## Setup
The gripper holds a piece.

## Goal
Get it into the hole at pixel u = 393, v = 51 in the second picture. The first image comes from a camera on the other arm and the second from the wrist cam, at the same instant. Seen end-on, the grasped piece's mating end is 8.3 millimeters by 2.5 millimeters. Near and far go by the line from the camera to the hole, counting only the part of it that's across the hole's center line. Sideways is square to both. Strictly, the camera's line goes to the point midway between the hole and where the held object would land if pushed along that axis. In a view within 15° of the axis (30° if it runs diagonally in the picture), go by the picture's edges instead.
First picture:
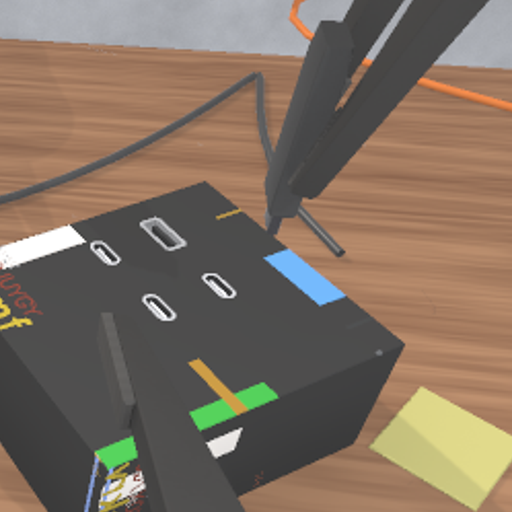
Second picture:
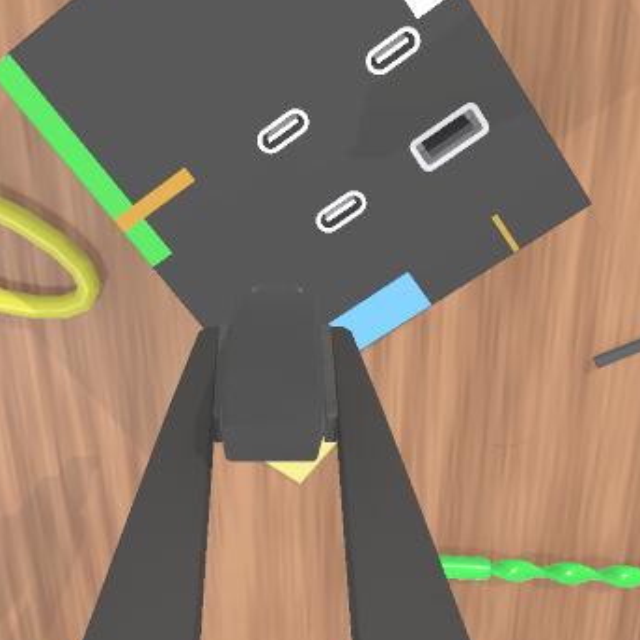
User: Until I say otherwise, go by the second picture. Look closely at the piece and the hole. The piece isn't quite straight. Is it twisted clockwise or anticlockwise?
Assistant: clockwise

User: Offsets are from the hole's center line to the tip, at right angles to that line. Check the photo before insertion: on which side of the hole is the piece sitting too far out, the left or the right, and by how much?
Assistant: The left, 20.8 mm

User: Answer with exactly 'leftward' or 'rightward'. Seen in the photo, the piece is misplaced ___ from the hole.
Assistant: leftward

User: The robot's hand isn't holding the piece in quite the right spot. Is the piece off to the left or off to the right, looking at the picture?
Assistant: It's off to the left.

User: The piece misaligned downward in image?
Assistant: Yes
